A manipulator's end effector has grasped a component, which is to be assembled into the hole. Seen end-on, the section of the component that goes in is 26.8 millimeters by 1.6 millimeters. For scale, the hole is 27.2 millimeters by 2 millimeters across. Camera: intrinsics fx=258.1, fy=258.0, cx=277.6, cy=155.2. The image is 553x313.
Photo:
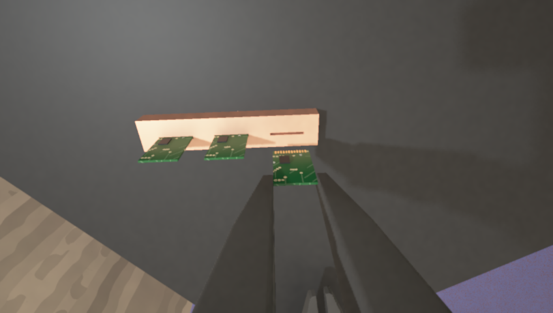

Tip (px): (290, 151)
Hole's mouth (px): (286, 133)
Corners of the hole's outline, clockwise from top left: (270, 133), (303, 131), (303, 134), (270, 135)
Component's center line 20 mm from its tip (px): (292, 164)
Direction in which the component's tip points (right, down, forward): [-0.02, -0.46, 0.89]
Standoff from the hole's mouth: 20.3 mm
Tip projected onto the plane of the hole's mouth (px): (289, 140)
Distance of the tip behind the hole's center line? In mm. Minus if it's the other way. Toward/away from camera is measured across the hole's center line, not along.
5.9
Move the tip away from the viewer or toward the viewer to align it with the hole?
Toward
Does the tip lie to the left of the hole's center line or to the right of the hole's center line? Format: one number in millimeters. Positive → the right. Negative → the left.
1.1
